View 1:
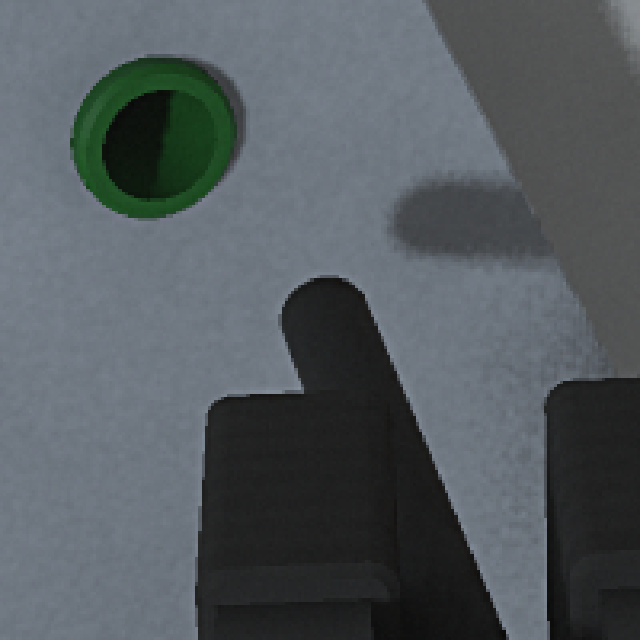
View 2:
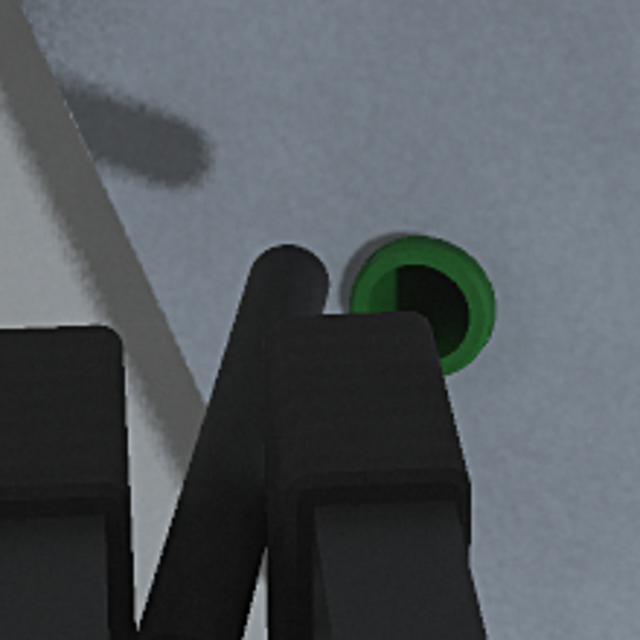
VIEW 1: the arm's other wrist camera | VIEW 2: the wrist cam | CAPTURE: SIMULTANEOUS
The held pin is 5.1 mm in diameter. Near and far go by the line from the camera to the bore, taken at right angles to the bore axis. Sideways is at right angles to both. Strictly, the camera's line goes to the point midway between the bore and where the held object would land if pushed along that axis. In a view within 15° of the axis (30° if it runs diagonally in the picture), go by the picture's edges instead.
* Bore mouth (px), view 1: [159, 145]
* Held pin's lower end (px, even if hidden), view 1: [322, 311]
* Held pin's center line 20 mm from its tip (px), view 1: [391, 488]
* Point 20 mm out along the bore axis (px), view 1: [277, 293]
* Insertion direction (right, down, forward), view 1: [-0.35, -0.51, 0.78]
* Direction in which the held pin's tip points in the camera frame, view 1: [-0.18, -0.54, 0.82]
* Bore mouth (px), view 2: [418, 313]
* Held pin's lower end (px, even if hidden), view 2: [289, 278]
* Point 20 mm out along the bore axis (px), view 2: [338, 434]
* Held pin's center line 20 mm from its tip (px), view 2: [253, 410]
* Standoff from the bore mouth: 11.7 mm
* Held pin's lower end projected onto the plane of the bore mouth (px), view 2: [339, 215]
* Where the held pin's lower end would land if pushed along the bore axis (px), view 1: [253, 226]
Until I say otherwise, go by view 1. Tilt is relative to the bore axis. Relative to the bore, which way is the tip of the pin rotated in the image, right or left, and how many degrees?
Right, 8.6 degrees
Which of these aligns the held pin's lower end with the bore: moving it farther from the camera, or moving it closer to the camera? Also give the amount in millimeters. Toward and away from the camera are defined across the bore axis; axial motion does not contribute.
8.3 mm closer
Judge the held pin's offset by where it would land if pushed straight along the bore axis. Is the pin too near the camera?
No
